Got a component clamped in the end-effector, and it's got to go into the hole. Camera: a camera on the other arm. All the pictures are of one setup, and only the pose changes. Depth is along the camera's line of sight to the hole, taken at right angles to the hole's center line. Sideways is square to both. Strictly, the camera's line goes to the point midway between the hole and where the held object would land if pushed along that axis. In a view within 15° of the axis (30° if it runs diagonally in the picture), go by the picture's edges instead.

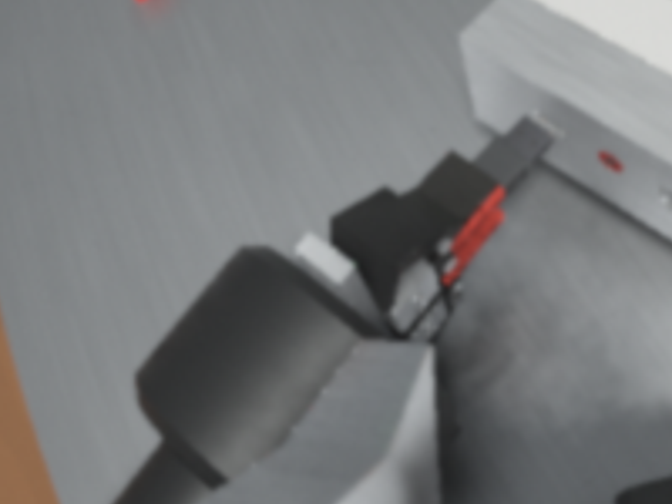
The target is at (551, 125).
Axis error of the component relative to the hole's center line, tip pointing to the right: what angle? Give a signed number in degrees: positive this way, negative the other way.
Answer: 5

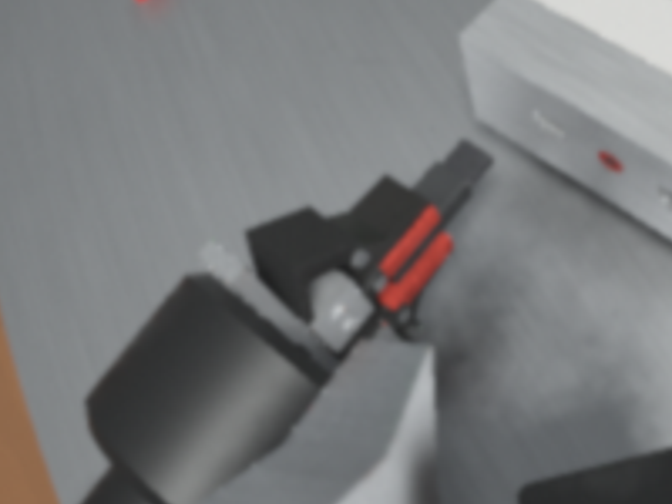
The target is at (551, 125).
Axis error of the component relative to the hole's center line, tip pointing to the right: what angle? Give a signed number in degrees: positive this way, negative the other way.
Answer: 0
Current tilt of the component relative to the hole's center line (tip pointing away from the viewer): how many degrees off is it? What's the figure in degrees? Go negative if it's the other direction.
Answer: 0

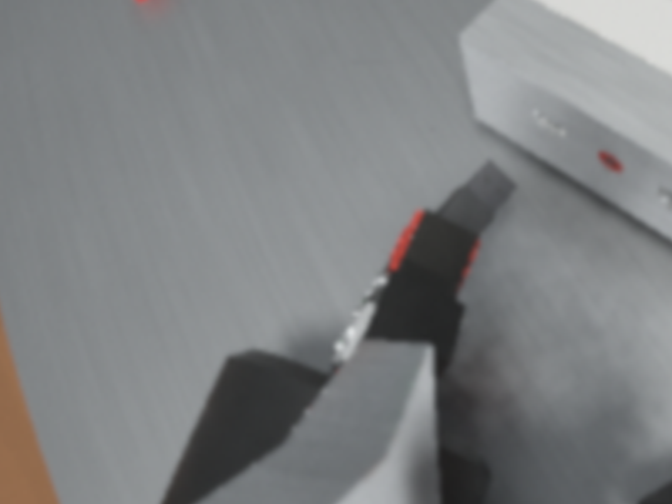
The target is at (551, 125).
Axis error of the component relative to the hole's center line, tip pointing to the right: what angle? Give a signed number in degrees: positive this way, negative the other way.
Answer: 2

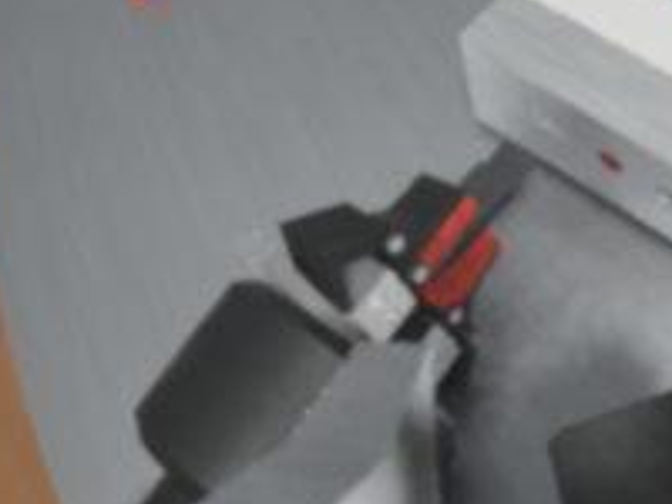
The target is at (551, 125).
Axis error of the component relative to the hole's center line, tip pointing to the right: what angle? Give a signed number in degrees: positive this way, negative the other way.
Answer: 2
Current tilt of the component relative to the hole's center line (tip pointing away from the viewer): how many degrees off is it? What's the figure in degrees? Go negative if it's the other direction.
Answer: -1

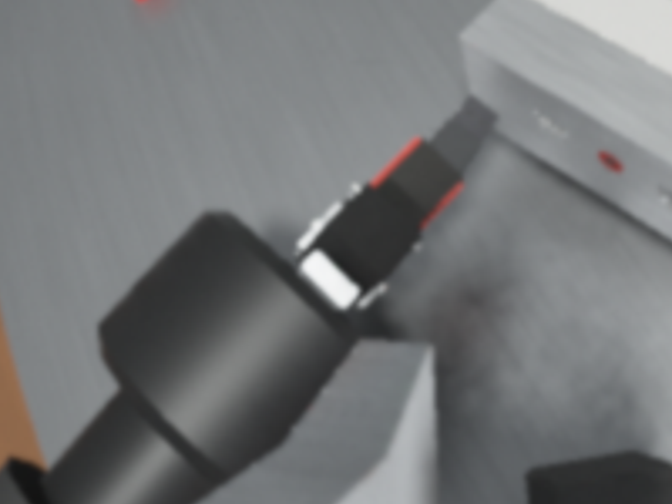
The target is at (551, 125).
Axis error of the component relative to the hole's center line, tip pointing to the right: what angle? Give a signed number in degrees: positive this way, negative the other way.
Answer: -4

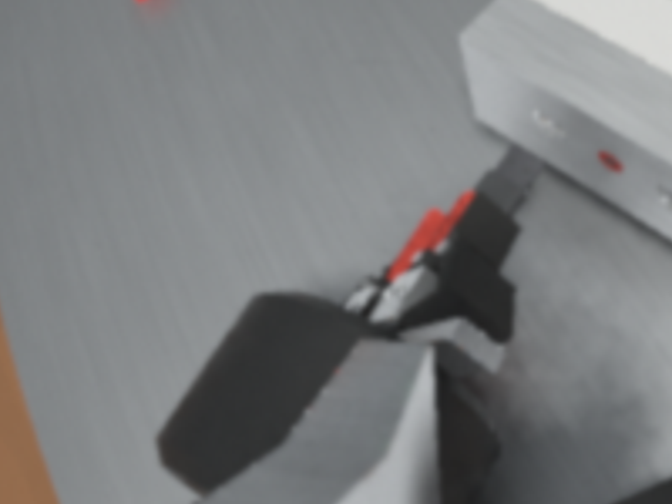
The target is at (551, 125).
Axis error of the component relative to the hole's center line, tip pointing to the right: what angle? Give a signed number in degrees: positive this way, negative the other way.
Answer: -3
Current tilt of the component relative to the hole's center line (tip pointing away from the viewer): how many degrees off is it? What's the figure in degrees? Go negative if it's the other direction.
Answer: -2

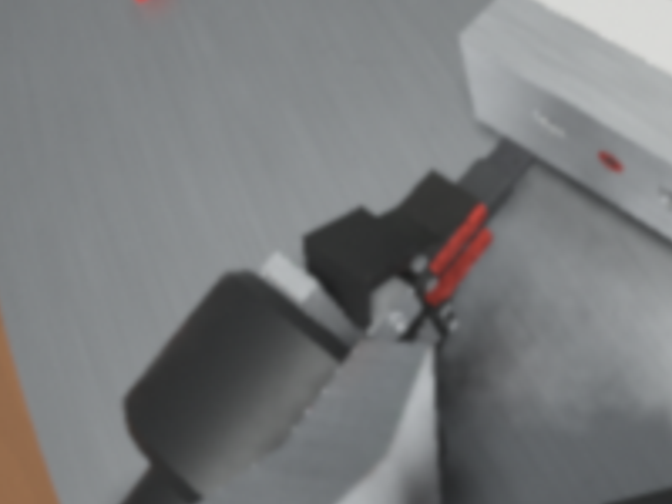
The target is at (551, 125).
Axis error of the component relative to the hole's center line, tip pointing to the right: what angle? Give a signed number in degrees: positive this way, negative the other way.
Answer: 1
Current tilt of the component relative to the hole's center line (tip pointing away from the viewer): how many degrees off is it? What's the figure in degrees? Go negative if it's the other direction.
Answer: 4

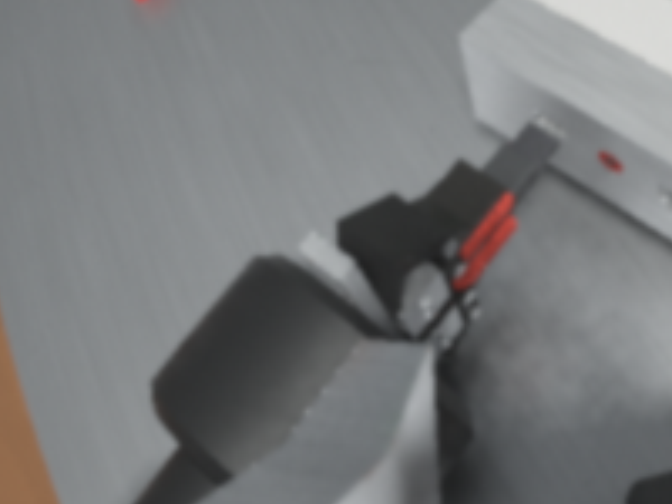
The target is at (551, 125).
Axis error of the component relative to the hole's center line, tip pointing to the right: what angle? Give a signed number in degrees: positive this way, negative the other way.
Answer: 0
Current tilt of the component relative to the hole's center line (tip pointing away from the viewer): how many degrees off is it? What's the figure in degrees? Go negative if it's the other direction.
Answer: 0
